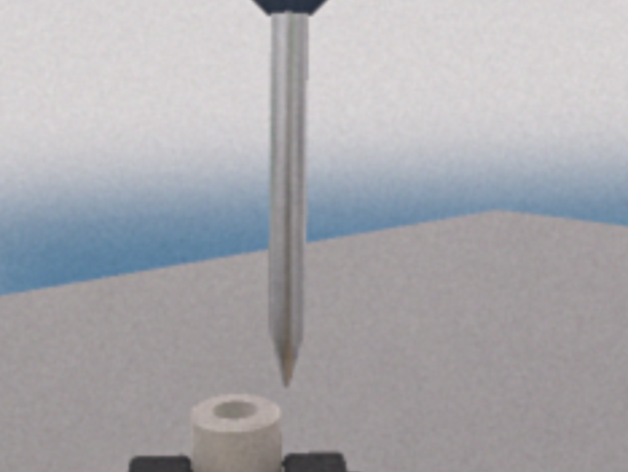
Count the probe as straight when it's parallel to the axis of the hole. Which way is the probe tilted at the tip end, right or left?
Left
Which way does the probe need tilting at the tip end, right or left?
Right
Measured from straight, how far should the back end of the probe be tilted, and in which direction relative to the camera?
14°, toward the camera
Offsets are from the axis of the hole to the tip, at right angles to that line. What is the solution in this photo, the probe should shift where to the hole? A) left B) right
A
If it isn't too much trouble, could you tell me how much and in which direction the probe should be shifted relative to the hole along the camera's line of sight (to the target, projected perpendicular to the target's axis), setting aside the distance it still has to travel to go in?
2.8 mm toward the camera
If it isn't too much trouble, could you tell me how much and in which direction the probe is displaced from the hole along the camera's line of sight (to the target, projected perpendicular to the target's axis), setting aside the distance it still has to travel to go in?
2.8 mm away from the camera
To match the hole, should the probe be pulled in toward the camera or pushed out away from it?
Pulled in
